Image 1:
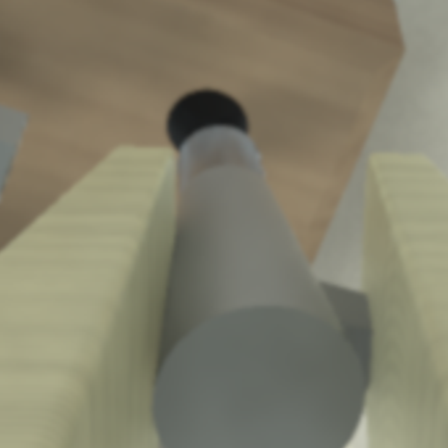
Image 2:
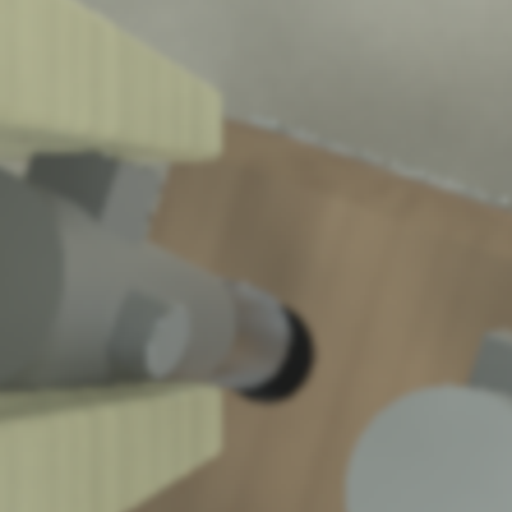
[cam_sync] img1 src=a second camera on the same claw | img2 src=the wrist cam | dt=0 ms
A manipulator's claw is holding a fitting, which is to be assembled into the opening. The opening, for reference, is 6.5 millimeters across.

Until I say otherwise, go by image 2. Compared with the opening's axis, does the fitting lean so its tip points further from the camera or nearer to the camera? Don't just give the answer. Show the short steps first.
Tip at (242, 337)
20 mm back along its center line: (88, 304)
If it were straight, that would be at (111, 347)
The difference has a component of 21.4 px further from the camera
At about 17.8 px/mm, that's 21.4 / 17.8 = 1.2 mm
Its tail end leans asin(1.2 / 20) = 3° that way, so its tip points nearer to the camera
Answer: Nearer

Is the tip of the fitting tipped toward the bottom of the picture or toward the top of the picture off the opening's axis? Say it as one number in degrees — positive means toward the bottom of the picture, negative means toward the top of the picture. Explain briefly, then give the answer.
Tip at (242, 337)
20 mm back along its center line: (88, 304)
If it were straight, that would be at (111, 347)
The difference has a component of 45.1 px toward the top of the picture
At about 19.18 px/mm, that's 45.1 / 19.18 = 2.4 mm
Its tail end leans asin(2.4 / 20) = 7° that way, so its tip points toward the bottom of the picture
Answer: 7

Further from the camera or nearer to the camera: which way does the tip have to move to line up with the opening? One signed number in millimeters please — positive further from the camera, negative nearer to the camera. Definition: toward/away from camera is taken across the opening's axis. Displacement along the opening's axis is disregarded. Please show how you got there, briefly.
Image 2: tip at (242, 337), opening at (266, 353)
Image 1: tip at (218, 164), opening at (207, 126)
Let g be the gap along the axis, d the offset away from image 2's camera, and s the offset downward in image 2
s ≈ -1.1 mm
In image 2 it looks 1.4 mm out along the axis: 0.33 g + 0.94 d + 0.01 s = 1.4
In image 1 it looks 2.7 mm out along the axis: 0.41 g - 0.89 d + 0.19 s = 2.7
Solving: g = 5.9 mm, d = -0.6 mm
Answer: 0.6
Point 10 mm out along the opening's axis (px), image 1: (199, 184)
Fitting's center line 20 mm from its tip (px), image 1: (240, 287)
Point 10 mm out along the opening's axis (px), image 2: (210, 358)
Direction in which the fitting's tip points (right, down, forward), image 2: [0.33, 0.11, 0.94]
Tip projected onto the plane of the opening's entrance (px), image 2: (273, 334)
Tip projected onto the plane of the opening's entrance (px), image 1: (222, 132)

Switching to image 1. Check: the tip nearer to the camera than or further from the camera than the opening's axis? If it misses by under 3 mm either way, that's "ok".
ok

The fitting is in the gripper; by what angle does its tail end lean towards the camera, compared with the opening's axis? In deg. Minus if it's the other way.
5

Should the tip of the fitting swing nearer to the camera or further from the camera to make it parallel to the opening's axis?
Nearer
